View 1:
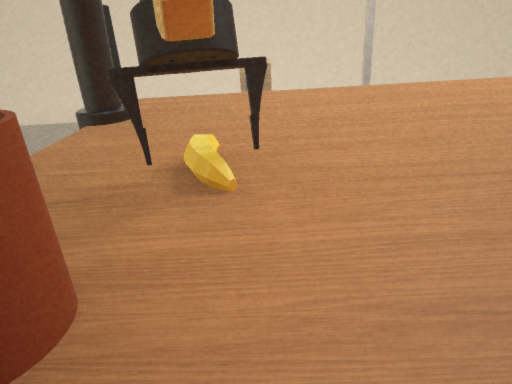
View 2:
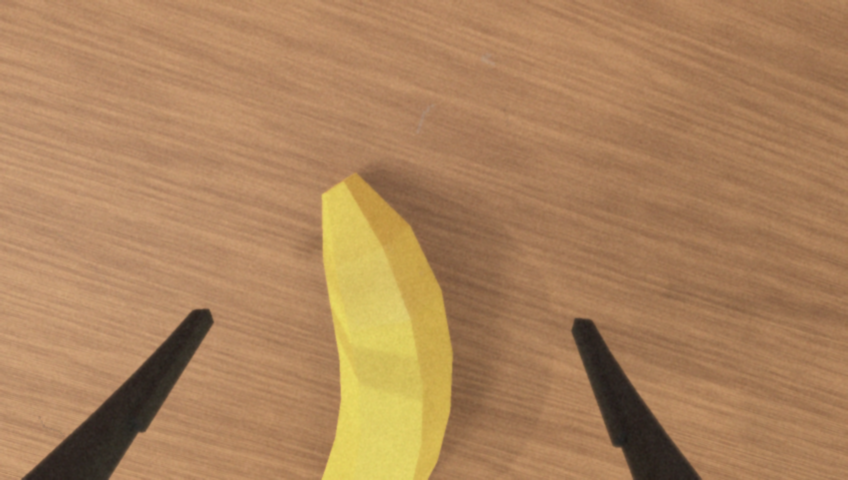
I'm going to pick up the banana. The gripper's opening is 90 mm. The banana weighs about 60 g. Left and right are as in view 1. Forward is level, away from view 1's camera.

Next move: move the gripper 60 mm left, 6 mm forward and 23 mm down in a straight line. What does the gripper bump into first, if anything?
The banana
